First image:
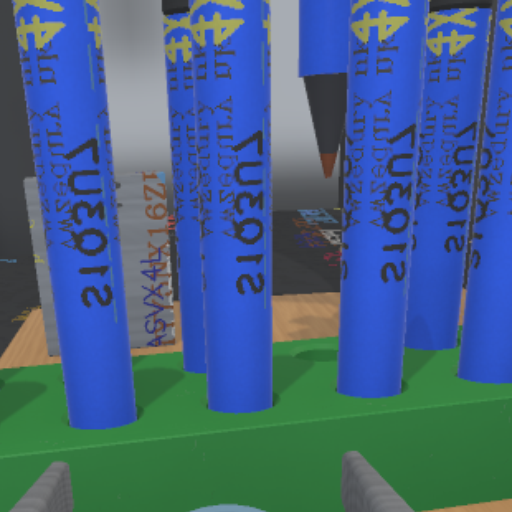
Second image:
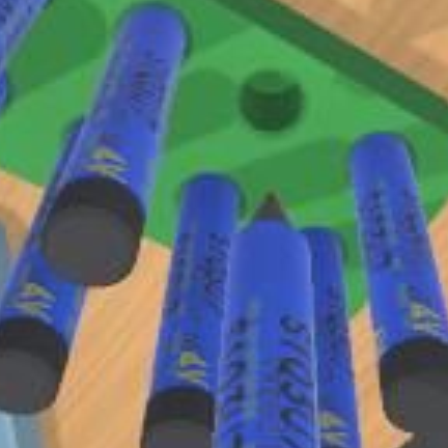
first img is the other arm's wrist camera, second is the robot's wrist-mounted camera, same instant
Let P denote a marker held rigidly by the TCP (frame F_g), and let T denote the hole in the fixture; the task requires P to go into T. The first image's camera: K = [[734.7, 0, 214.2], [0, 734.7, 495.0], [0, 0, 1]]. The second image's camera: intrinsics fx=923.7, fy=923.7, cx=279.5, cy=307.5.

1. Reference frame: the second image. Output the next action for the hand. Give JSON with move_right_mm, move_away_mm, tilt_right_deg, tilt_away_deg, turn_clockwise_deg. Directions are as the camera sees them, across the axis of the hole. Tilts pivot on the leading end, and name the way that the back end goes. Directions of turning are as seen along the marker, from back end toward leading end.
{"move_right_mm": -0.1, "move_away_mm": 0.0, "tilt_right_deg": 0, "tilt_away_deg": 0, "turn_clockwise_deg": 0}
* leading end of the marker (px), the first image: (327, 177)
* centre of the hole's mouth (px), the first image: (323, 352)
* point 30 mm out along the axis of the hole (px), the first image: (326, 229)
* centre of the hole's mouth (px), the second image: (270, 104)
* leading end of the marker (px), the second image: (270, 195)
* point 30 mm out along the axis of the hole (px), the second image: (270, 167)
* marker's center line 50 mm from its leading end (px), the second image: (267, 364)
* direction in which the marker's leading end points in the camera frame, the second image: [0.00, -0.59, 0.81]
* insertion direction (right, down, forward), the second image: [0.00, -0.59, 0.81]
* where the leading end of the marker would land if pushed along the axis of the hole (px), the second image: (271, 104)
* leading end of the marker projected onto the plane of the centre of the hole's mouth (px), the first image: (323, 351)
